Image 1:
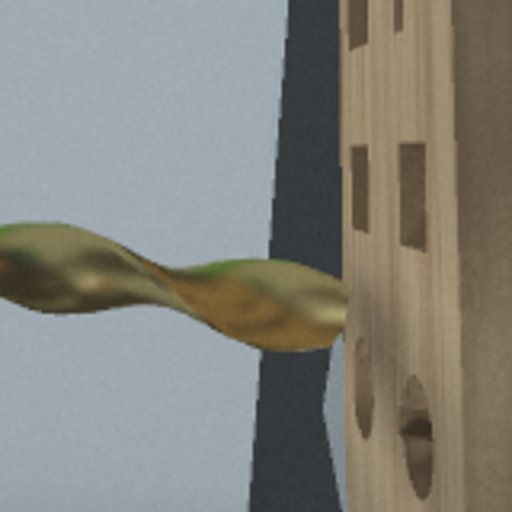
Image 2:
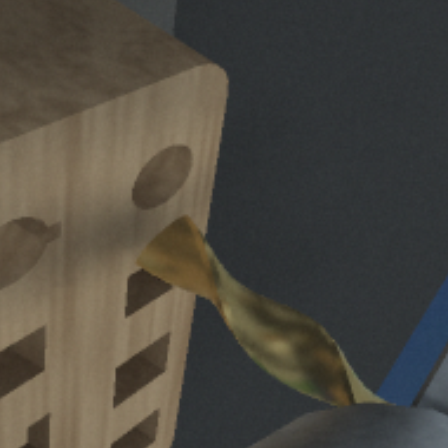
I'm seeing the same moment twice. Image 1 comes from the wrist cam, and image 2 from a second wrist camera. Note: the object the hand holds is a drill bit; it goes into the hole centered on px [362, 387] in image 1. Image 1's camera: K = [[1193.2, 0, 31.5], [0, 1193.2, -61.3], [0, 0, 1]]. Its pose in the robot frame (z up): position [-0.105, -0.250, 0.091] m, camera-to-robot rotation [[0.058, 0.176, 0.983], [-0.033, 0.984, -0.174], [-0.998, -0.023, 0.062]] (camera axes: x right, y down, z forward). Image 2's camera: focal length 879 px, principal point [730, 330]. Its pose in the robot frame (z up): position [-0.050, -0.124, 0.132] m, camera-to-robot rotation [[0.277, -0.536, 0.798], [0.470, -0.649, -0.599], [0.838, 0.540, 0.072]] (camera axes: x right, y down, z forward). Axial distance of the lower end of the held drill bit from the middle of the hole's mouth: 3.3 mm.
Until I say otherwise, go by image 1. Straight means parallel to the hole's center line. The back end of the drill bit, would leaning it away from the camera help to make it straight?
Yes
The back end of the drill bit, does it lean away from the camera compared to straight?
No
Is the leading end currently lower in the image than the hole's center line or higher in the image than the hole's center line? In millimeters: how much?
8 mm higher
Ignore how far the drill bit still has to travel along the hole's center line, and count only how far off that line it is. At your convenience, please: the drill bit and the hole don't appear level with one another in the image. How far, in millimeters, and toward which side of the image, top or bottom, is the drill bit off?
Toward the top, 8 mm
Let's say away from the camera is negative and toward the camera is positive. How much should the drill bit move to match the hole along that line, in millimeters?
-4 mm
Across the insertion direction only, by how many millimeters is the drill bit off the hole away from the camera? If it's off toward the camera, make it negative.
-4 mm
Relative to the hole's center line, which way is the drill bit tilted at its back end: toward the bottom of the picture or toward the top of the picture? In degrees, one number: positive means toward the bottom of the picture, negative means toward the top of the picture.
-7
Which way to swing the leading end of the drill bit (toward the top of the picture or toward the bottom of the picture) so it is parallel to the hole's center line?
Up
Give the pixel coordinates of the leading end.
[337, 315]
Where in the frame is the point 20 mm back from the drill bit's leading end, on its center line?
[164, 286]
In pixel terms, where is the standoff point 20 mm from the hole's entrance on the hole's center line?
[187, 379]
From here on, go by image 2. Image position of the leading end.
[162, 239]
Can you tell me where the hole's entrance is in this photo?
[163, 177]
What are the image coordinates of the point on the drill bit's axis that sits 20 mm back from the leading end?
[269, 328]
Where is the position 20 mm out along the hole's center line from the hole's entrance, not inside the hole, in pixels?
[283, 252]
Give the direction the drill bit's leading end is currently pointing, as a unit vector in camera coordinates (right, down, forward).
[-0.75, -0.66, -0.09]
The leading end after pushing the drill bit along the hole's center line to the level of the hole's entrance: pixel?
[142, 227]
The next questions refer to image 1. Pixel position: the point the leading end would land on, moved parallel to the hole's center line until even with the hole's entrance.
[367, 317]
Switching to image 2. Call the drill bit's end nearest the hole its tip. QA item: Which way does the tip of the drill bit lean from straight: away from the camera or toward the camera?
The tip leans 3° toward the camera.
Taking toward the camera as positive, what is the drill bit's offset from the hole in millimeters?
-4 mm
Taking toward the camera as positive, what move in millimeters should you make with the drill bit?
4 mm
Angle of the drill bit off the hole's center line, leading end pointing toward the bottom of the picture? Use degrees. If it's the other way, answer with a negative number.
-8
